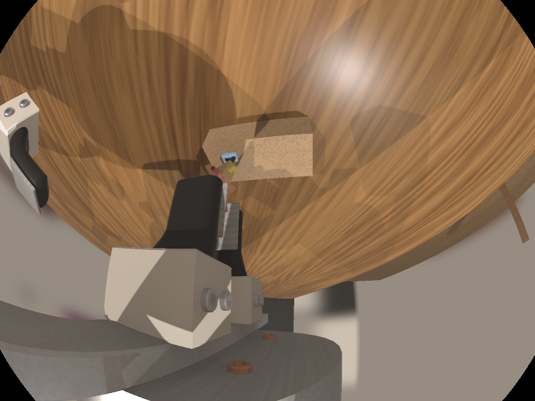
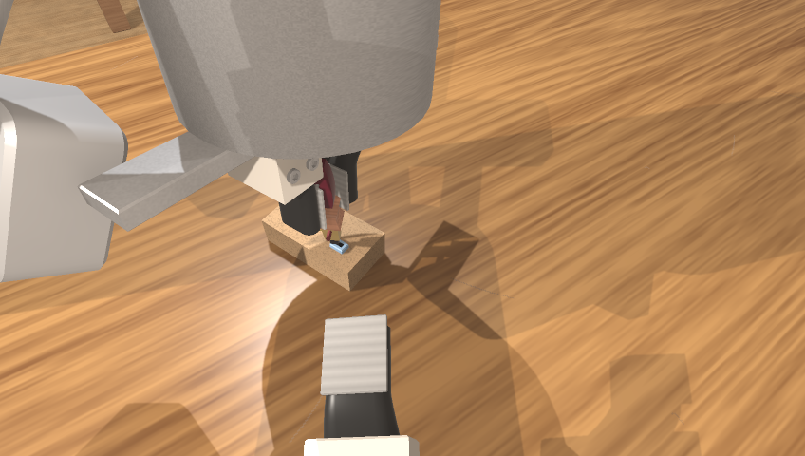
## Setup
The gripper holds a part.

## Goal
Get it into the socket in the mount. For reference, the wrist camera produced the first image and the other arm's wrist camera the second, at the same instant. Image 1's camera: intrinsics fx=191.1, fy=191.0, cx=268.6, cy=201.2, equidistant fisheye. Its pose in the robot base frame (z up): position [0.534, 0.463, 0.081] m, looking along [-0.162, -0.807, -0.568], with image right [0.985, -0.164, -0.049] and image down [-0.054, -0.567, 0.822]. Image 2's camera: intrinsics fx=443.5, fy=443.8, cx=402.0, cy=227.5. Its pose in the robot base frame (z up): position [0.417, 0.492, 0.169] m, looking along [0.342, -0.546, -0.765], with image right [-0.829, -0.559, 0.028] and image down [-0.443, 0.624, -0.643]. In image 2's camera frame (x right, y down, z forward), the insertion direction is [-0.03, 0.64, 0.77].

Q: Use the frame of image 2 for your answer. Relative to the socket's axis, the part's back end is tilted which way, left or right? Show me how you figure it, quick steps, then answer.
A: Leading end at (334,242)
30 mm back along its center line: (325,203)
If it were straight, that would be at (327,194)
The difference has a component of 3.9 px left
At about 2.67 px/mm, that's 3.9 / 2.67 = 1.5 mm
Its back end leans asin(1.5 / 30) = 3° that way, so its leading end points right
So: Left

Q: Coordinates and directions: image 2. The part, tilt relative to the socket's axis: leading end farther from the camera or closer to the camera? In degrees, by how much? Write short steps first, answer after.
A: If it were straight, the part would be seen about 39° from end-on
It's seen about 30° from end-on
Its back end leans 39 - 30 = 9° closer to the camera, so its leading end points farther from the camera
So: Farther, 9°

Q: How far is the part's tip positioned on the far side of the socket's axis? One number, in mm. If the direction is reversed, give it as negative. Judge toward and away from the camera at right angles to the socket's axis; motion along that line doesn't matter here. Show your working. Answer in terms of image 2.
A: Image 2: leading end at (334,242), socket at (339,243)
Image 1: leading end at (232,158), socket at (229,159)
Let g be the gap along the axis, d the offset away from image 2's camera, and s the offset to the right in image 2
s ≈ -1.7 mm
In image 2 it looks 0.8 mm out along the axis: 0.62 g + 0.78 d + 0.01 s = 0.8
In image 1 it looks 1.2 mm across the axis (right is positive): 0.97 d - 0.26 s = 1.2
Solving: g = 0.3 mm, d = 0.8 mm
So: 0.8
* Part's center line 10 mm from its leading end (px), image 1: (225,172)
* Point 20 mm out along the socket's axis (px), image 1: (220,193)
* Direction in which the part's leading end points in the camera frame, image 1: [0.14, -0.74, 0.66]
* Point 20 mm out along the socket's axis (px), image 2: (334,213)
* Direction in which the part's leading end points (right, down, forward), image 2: [-0.01, 0.52, 0.86]
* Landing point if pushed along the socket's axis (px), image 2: (334,243)
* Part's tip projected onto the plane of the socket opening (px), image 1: (232,158)

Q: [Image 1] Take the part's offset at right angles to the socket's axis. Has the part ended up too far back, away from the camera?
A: No

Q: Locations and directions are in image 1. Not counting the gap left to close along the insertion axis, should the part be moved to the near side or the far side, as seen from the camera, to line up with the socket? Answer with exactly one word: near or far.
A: far
